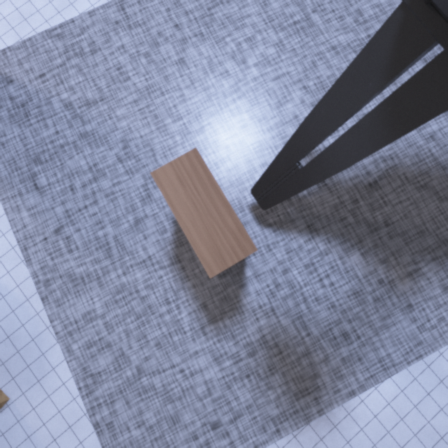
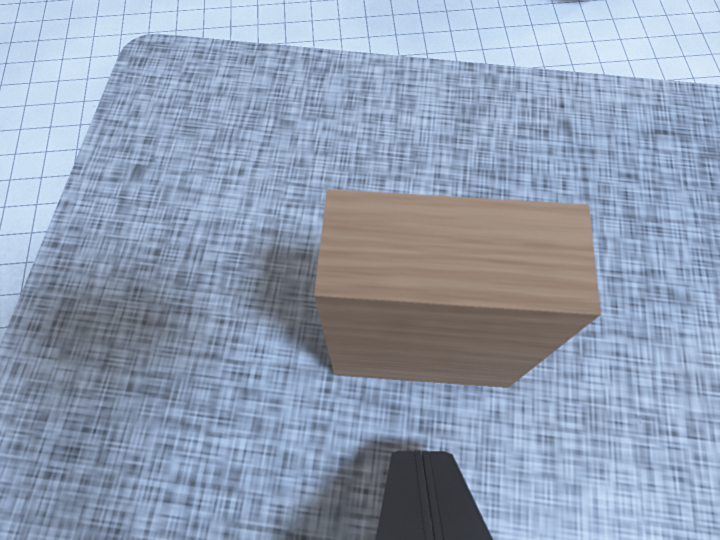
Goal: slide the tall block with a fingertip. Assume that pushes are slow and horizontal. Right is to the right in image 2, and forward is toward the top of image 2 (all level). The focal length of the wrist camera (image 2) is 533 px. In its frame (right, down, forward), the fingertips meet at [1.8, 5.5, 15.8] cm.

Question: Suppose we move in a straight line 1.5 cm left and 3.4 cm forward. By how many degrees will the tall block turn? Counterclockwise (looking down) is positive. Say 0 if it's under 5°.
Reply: -18
